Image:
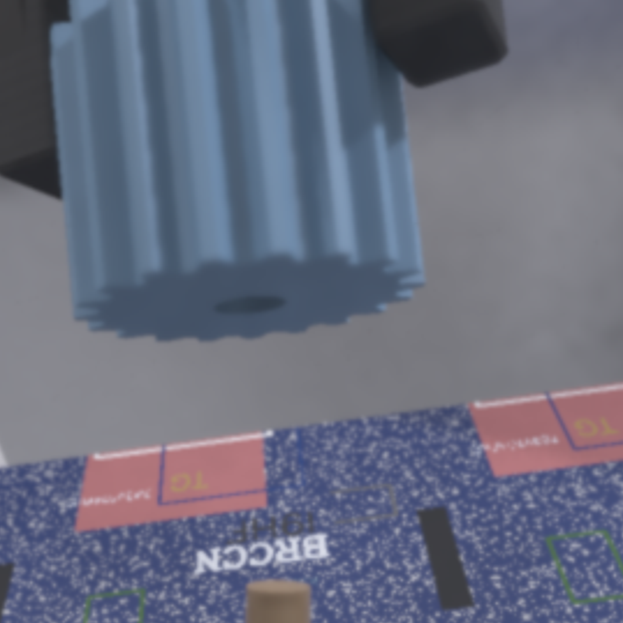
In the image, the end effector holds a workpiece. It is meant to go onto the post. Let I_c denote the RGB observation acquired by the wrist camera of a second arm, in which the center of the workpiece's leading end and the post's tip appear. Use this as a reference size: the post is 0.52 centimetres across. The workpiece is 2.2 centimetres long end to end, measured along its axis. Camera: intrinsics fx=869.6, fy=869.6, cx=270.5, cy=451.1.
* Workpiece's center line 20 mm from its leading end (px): (226, 69)
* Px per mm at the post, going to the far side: 2.4

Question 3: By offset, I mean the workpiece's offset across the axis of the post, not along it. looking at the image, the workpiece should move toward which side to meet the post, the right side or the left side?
the right side

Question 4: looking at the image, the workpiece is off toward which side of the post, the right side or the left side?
the left side
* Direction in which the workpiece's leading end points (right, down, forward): [0.10, 0.99, -0.06]

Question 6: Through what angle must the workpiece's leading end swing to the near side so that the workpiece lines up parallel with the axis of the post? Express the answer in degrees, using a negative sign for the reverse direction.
-5.8

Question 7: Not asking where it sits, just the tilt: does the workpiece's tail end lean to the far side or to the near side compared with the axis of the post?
Far side
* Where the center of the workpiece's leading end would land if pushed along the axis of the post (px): (246, 582)
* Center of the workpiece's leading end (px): (250, 305)
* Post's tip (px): (278, 586)
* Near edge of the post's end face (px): (279, 592)
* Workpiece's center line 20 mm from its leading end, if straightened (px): (253, 57)
